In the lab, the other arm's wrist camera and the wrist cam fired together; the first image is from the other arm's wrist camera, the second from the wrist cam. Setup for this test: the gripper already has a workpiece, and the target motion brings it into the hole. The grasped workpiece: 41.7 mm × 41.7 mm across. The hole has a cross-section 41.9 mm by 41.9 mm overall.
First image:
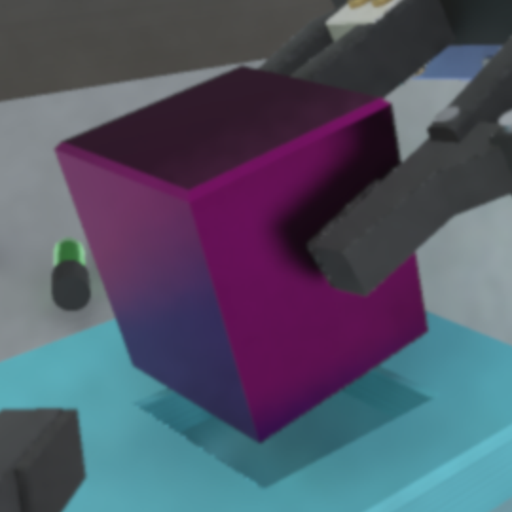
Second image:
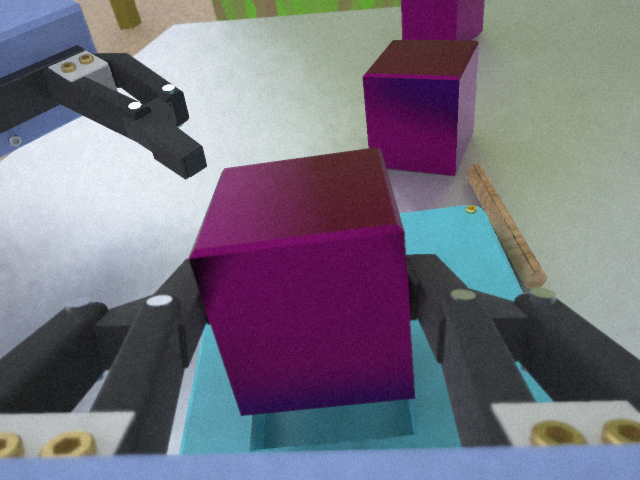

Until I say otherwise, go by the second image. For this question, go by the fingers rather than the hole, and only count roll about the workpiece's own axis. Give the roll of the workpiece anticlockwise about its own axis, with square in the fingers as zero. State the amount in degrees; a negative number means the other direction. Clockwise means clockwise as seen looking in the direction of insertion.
-1
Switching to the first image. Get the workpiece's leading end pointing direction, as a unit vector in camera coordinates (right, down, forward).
[0.14, 0.81, 0.57]
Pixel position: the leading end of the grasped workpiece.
(280, 354)
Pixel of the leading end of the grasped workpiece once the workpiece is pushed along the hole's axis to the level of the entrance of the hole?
(285, 398)
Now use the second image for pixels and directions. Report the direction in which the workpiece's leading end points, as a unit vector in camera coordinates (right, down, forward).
[0.14, 0.84, 0.52]
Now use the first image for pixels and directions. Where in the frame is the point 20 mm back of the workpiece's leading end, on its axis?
(256, 264)
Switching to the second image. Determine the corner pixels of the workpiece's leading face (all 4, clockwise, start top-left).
(262, 311), (389, 296), (409, 398), (247, 414)
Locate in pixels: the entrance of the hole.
(330, 371)
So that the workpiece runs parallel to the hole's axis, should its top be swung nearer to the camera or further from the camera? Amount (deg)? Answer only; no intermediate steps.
8 degrees nearer
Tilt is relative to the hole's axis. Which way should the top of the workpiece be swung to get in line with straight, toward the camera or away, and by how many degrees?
Toward the camera, 8°
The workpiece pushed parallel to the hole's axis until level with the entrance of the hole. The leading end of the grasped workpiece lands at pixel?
(330, 371)
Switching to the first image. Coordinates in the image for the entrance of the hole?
(285, 398)
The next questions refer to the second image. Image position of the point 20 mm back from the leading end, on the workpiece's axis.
(315, 291)
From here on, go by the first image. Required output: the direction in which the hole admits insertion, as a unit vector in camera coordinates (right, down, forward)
[0.04, 0.87, 0.49]
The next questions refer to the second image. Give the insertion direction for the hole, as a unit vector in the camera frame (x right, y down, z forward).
[0.14, 0.76, 0.64]
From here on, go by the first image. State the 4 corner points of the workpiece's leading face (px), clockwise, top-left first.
(142, 370), (294, 282), (421, 337), (262, 443)
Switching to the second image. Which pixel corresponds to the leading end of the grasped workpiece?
(326, 349)
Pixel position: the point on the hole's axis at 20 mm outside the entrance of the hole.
(321, 325)
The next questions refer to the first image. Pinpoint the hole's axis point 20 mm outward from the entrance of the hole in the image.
(274, 308)
